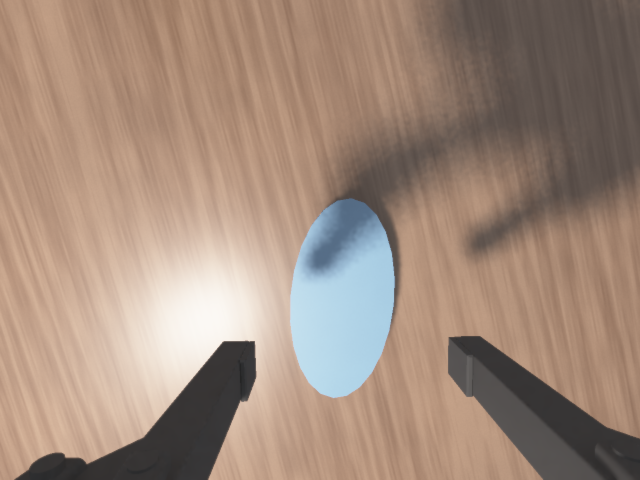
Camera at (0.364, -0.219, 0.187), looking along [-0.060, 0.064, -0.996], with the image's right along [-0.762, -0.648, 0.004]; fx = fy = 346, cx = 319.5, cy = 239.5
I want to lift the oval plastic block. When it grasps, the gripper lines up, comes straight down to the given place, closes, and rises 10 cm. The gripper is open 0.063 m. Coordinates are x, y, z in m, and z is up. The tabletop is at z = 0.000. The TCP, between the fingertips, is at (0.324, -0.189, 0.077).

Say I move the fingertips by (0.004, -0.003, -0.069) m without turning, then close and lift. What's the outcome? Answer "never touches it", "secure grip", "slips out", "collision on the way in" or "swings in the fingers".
secure grip

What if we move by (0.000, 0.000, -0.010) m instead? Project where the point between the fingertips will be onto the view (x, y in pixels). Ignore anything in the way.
(349, 345)

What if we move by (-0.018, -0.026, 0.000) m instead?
(445, 333)
